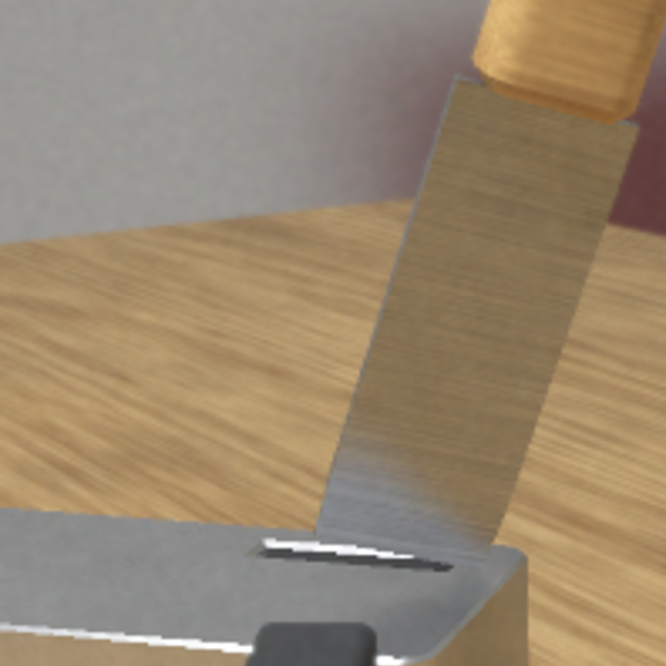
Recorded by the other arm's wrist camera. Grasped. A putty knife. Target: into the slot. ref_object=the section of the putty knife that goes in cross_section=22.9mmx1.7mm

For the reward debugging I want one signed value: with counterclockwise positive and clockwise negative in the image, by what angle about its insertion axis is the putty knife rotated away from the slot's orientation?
30.9°

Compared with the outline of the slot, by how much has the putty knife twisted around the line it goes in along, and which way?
Anticlockwise, 30.9°.

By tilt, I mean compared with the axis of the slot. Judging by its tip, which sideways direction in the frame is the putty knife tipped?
Left

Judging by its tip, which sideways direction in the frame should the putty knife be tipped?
Right

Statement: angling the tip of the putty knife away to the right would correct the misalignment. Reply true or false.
true

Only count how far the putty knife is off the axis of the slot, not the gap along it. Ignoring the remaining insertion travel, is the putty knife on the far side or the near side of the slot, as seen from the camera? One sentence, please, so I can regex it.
It is on the near side.

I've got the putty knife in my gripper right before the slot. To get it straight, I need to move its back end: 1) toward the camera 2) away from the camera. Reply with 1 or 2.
2

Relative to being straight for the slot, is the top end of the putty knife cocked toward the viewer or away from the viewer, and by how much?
Toward the viewer, 7.8°

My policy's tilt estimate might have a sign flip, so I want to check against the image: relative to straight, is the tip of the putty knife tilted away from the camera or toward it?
The tip is tilted away from the camera.

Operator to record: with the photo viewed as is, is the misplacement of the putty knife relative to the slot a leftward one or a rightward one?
Rightward
